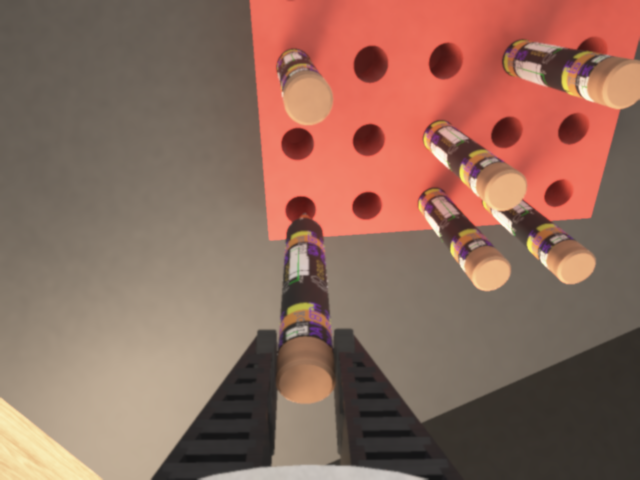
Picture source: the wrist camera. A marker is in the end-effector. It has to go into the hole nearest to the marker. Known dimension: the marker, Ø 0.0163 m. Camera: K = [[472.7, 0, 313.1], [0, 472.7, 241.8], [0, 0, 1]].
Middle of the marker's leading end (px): [304, 214]
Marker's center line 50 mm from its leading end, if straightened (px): [315, 268]
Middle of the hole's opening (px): [300, 210]

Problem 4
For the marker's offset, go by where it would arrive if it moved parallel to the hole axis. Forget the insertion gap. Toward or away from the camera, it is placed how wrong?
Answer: Too much toward the camera

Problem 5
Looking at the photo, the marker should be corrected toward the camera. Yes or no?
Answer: No
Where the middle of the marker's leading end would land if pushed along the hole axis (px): [299, 191]
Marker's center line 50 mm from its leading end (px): [304, 269]
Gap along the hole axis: 30 mm
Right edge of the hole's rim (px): [316, 207]
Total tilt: 4°
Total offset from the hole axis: 11 mm
